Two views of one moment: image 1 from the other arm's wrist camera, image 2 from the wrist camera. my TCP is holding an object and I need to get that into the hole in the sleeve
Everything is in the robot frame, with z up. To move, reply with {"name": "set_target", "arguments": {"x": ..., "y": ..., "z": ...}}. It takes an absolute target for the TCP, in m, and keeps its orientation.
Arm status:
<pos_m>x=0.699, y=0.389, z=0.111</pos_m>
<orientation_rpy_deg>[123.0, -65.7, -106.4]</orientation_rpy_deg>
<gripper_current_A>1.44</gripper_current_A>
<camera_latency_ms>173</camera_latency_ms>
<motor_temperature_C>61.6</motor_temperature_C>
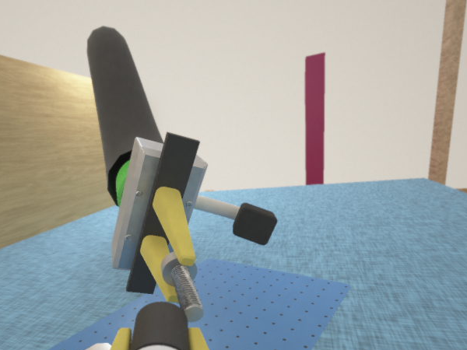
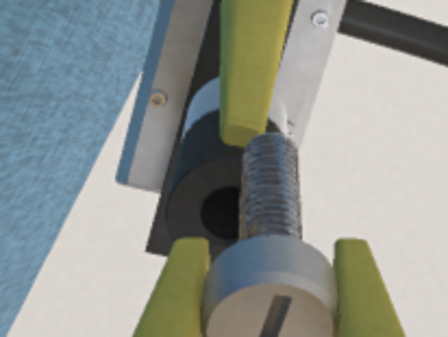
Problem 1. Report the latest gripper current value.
1.44 A
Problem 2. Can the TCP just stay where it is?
{"name": "set_target", "arguments": {"x": 0.699, "y": 0.389, "z": 0.111}}
